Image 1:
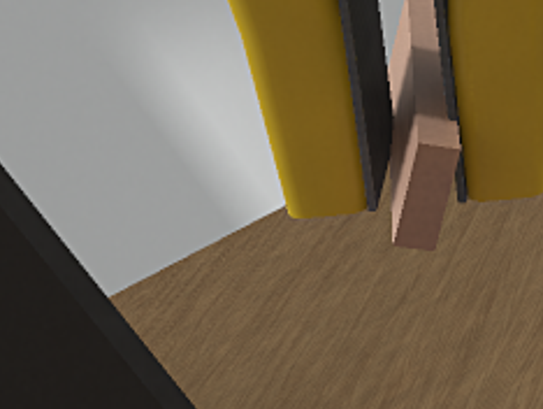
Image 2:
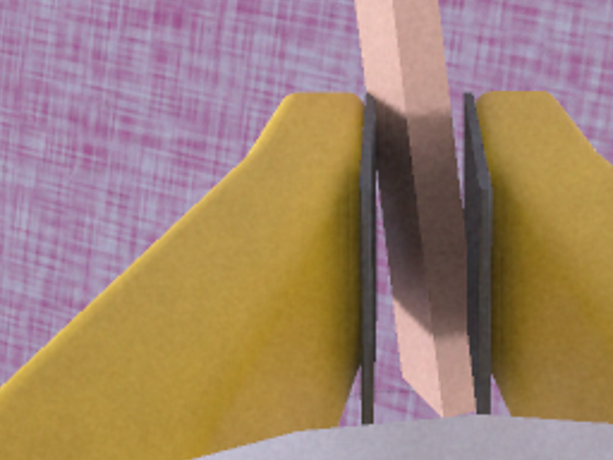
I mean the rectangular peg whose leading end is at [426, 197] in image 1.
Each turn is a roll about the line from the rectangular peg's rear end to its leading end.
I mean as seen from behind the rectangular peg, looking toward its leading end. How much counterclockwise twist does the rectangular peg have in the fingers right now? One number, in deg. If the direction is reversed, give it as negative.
18
